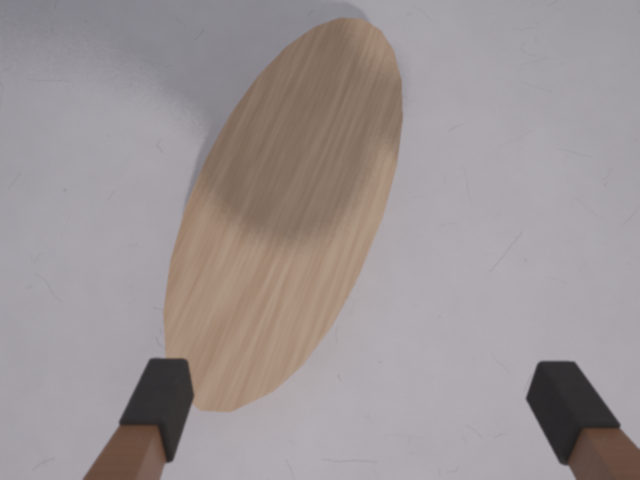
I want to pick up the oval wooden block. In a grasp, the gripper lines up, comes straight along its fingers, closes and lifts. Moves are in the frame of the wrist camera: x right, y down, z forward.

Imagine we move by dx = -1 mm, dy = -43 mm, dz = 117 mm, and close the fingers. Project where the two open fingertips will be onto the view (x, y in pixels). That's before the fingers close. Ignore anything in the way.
(259, 214) and (411, 215)

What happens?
A finger hits the oval wooden block on the way in.
